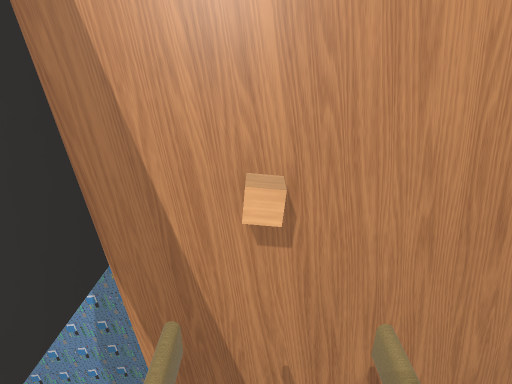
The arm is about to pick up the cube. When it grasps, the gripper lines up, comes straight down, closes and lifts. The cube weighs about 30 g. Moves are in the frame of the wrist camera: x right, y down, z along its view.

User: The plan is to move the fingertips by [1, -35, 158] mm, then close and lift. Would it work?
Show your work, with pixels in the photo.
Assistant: Open fingertips: [221, 226] and [313, 227]
Their height above the table: 24 mm
Way in: clear.
The fingers overlap it by 12 mm from their tips.
They meet a corner or a slope.
That's too steep for friction to hold.
Answer: No.

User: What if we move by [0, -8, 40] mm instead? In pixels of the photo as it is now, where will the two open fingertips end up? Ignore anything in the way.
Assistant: [198, 294] and [349, 296]

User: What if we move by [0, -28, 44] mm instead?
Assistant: [199, 259] and [346, 260]
